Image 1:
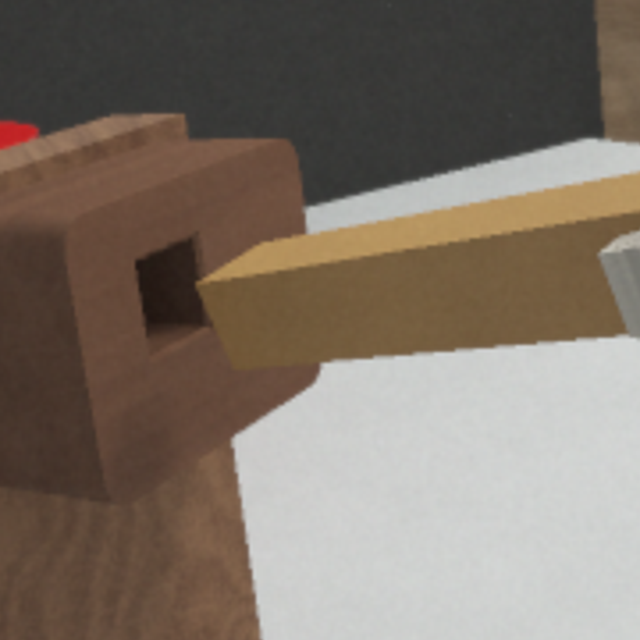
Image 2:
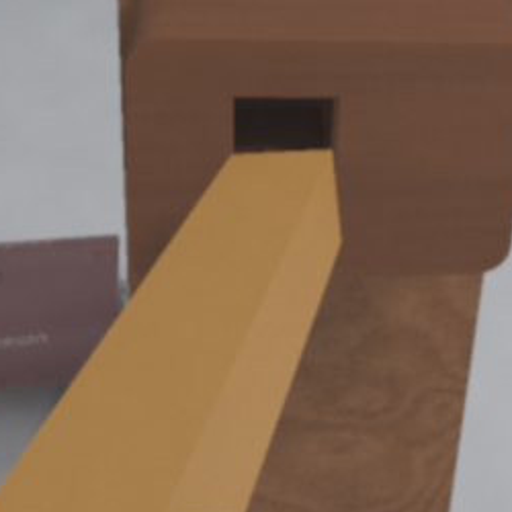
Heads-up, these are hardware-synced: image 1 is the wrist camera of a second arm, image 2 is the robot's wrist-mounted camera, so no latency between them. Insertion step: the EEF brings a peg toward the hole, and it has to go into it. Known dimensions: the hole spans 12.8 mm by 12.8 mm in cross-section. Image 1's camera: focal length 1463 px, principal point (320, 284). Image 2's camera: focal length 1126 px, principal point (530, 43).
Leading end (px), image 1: (245, 306)
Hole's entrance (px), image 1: (175, 295)
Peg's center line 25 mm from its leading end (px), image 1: (378, 287)
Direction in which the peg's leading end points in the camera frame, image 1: [-0.66, 0.10, 0.75]
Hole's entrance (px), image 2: (283, 142)
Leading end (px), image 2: (287, 197)
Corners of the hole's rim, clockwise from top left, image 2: (233, 100), (334, 100), (329, 181), (232, 182)
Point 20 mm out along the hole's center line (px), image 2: (288, 235)
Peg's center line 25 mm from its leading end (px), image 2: (239, 292)
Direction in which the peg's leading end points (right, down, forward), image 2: [-0.01, -0.26, 0.97]
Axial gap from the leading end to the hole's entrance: 11 mm
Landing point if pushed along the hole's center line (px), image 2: (284, 148)
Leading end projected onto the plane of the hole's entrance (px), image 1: (177, 302)
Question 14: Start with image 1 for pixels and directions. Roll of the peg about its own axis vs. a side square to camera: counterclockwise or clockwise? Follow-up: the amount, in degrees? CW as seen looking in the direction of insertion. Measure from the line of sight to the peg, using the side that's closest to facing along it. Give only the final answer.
Counterclockwise, 20°
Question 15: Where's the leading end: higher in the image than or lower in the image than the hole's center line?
Lower
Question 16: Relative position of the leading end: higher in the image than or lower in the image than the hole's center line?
Lower
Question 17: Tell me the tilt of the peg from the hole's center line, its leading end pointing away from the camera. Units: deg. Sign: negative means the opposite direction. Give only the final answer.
17
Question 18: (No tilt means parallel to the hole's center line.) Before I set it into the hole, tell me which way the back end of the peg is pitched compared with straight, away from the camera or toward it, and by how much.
Toward the camera by 17°
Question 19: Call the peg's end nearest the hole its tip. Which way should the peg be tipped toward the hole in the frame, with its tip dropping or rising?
rising
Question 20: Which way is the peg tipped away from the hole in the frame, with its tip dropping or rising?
dropping
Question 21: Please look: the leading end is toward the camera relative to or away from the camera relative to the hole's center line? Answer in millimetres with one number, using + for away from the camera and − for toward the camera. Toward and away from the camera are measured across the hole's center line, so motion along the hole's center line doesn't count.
1
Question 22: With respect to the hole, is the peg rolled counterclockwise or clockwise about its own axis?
Counterclockwise
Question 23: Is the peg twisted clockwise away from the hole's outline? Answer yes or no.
No
